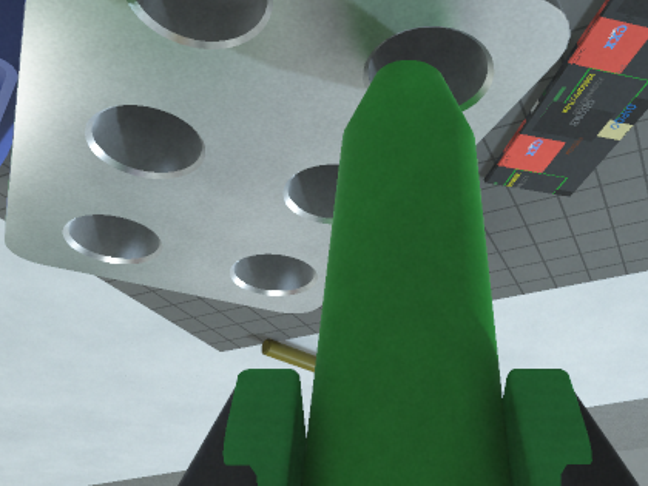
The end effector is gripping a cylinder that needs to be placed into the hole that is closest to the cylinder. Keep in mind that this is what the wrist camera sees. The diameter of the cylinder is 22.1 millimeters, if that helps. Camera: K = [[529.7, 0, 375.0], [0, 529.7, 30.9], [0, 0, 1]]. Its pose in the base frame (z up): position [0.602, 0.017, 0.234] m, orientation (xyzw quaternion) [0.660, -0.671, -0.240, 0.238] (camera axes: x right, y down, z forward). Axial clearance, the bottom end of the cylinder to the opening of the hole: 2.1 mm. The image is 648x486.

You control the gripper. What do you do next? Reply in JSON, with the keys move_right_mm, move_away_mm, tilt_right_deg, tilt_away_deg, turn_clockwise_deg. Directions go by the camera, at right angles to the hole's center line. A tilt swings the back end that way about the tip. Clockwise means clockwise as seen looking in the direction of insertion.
{"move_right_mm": 3.8, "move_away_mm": 0.4, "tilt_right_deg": 3, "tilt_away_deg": -2, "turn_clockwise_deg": 0}
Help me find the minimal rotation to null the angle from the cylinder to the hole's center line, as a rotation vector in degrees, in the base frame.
[3, 3, 0]
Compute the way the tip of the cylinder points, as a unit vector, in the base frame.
[0.05, -0.05, -1.00]
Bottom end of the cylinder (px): (408, 85)
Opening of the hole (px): (428, 76)
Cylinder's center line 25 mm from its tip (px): (407, 208)
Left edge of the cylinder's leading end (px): (373, 86)
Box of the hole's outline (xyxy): [368, 30, 488, 116]
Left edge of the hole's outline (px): (368, 81)
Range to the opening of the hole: 10.1 cm
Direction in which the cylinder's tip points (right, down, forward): [0.05, -0.67, 0.74]
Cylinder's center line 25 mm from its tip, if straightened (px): (417, 204)
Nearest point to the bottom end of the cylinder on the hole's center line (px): (429, 84)
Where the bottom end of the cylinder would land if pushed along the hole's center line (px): (408, 77)
